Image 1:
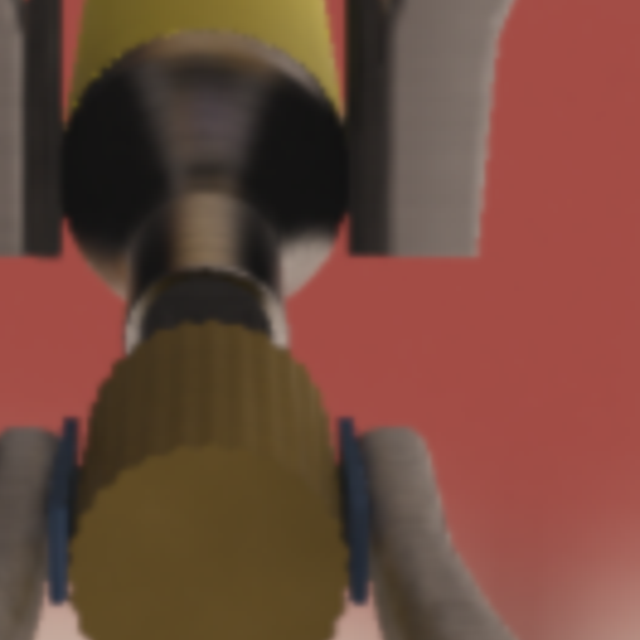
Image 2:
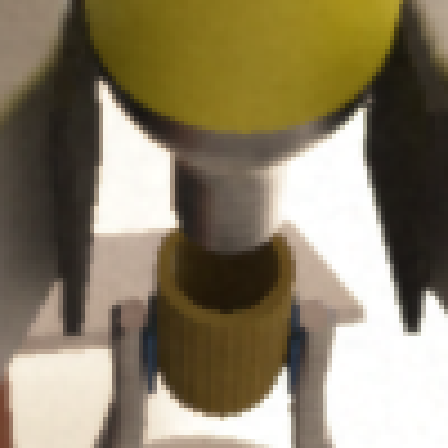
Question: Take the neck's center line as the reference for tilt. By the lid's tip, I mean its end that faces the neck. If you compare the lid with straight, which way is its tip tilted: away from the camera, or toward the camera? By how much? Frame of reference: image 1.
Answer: Away from the camera, 8 degrees

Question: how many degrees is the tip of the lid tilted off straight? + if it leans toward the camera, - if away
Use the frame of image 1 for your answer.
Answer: -8°
